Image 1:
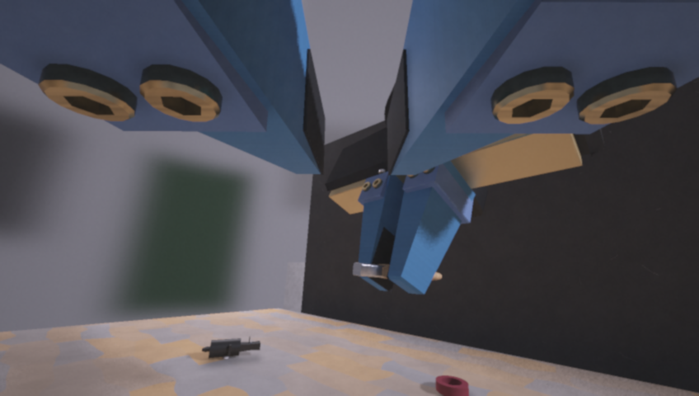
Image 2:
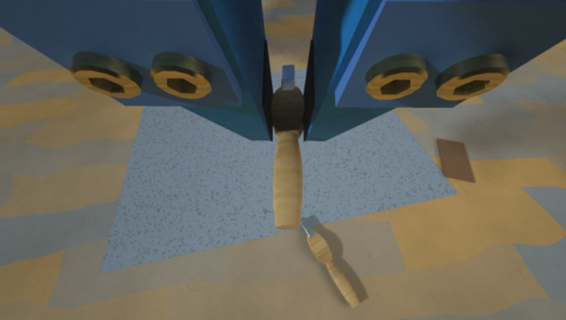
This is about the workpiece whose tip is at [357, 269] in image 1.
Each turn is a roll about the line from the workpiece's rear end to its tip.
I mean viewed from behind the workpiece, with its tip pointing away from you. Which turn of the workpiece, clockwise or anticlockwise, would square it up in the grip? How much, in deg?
Clockwise, 4.6°

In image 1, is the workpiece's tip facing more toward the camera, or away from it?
Toward

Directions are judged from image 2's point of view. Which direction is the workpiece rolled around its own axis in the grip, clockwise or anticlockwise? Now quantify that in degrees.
Anticlockwise, 4.6°
